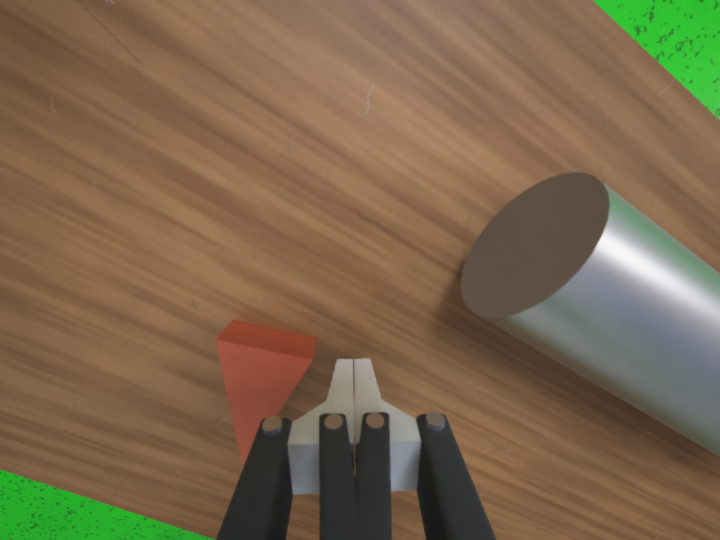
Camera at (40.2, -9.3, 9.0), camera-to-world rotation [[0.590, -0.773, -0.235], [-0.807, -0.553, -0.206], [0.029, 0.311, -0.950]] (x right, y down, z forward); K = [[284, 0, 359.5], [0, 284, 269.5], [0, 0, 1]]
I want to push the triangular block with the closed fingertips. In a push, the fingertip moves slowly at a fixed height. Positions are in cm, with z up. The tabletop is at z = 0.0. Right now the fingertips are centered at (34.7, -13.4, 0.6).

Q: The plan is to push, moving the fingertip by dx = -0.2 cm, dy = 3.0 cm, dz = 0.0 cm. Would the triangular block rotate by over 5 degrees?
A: Yes.

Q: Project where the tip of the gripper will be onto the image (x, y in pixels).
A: (278, 340)

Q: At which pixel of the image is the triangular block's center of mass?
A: (262, 379)

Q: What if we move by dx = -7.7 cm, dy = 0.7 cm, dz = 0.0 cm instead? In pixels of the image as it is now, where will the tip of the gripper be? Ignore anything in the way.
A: (231, 496)

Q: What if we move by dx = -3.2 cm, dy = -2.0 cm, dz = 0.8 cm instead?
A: (347, 477)
